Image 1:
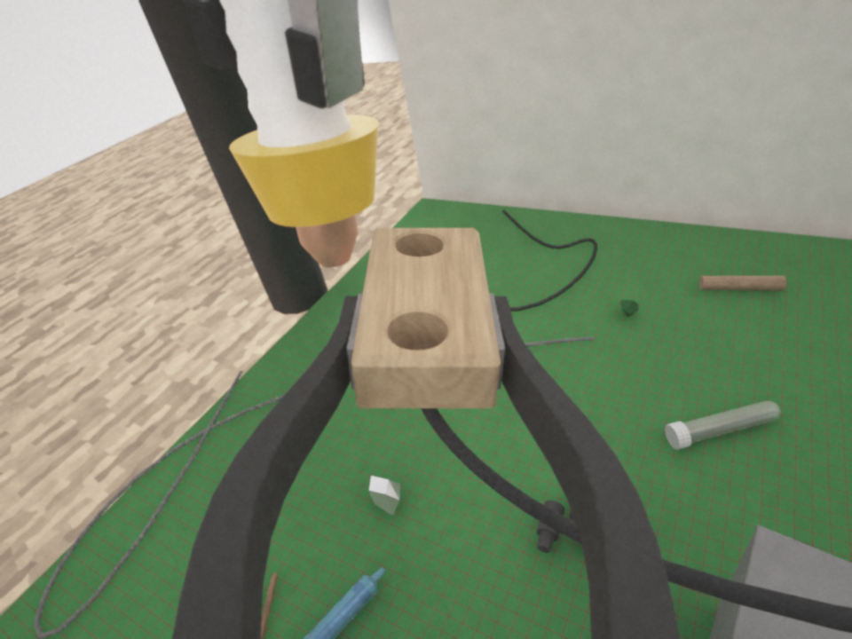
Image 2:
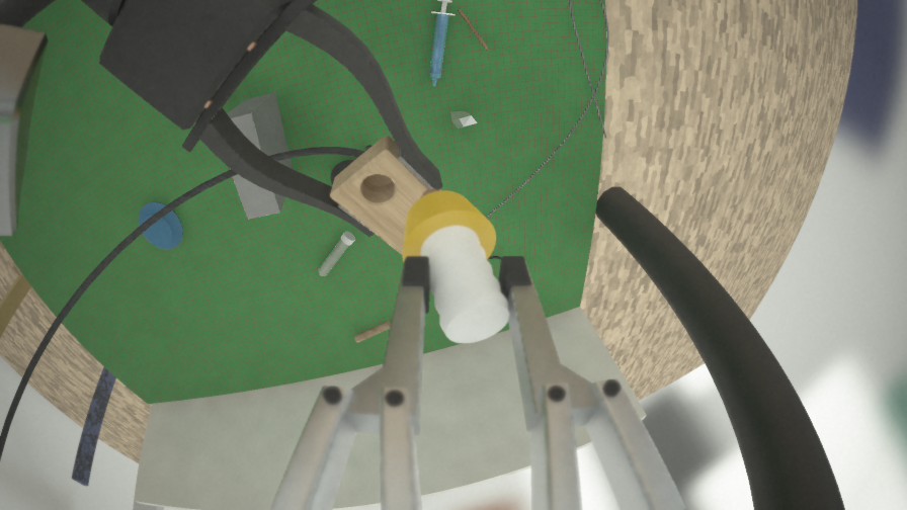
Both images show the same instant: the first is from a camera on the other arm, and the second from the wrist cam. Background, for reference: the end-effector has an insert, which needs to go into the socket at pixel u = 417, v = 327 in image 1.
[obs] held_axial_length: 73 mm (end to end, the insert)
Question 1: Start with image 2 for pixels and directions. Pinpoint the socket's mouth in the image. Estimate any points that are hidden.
(377, 190)
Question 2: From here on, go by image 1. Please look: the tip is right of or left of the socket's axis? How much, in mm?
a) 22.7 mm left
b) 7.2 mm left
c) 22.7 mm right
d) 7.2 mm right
a
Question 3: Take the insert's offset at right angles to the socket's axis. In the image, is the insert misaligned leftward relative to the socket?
Yes
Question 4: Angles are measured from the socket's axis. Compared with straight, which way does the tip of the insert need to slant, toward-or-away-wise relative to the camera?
Away from the camera
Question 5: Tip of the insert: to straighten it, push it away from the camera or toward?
Away
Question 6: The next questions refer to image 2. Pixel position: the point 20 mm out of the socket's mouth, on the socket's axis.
(375, 214)
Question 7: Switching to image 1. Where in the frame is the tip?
(335, 260)
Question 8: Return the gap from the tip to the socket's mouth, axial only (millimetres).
16.0
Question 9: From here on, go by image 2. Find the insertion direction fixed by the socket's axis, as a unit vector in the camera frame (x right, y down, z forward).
[-0.12, -0.71, 0.70]
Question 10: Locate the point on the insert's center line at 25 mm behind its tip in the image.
(443, 230)
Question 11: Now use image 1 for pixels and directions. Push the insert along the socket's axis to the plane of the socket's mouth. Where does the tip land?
(340, 304)
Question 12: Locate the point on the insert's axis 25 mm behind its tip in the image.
(315, 177)
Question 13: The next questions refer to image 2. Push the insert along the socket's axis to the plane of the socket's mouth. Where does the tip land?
(428, 178)
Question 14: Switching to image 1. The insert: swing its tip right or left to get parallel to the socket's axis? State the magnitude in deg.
6 degrees left
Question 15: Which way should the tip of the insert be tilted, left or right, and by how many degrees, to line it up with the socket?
Left, 6 degrees
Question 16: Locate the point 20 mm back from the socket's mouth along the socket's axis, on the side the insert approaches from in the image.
(416, 270)
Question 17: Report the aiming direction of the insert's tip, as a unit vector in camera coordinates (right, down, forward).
[0.11, 0.83, 0.55]
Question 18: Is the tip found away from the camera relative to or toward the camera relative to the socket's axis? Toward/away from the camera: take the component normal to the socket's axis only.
away
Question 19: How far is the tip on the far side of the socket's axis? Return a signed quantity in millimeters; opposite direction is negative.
14.5
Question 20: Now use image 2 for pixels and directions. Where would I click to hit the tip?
(431, 196)
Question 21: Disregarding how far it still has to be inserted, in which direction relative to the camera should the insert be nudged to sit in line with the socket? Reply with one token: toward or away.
away
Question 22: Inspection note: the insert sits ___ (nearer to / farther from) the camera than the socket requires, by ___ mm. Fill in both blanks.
Nearer to, 6.6 mm
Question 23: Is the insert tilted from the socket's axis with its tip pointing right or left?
left
